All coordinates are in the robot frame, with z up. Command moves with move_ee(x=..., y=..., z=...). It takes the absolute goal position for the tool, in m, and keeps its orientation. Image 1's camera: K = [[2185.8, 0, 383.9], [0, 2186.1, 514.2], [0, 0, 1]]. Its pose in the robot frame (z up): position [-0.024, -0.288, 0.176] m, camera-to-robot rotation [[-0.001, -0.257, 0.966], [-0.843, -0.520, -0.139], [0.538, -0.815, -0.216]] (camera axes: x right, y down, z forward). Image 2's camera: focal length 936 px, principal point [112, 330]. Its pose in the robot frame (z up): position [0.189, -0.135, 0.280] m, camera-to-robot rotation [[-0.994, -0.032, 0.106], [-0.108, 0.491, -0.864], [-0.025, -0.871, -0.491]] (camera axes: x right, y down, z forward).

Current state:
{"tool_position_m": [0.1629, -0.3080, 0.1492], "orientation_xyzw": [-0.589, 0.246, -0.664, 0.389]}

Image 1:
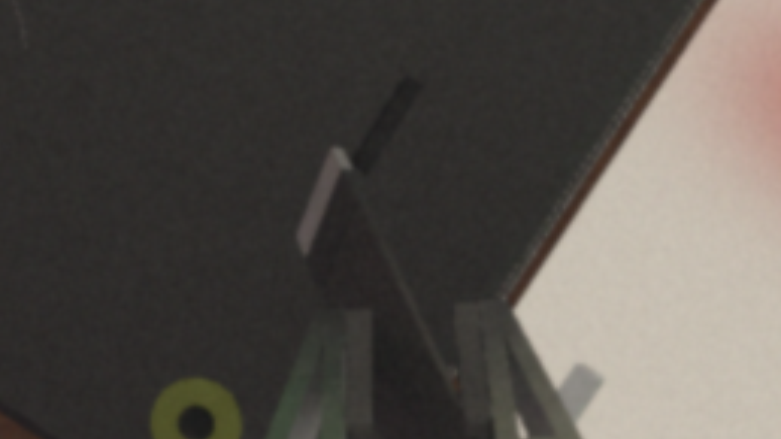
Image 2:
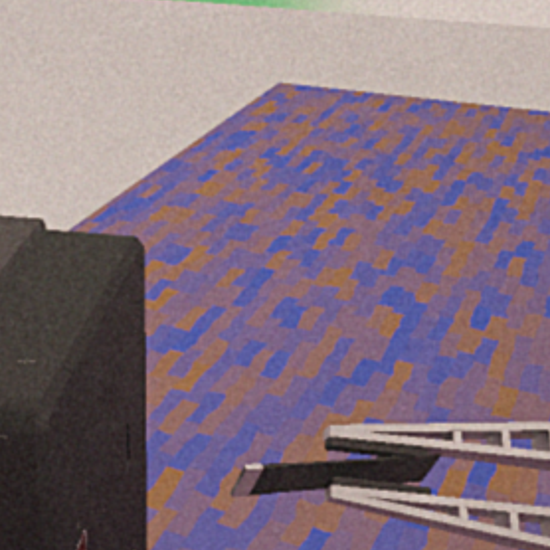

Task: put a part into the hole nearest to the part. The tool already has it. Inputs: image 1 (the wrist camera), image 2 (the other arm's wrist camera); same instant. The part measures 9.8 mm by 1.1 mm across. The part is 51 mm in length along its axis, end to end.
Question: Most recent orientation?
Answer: [-0.589, 0.246, -0.664, 0.389]
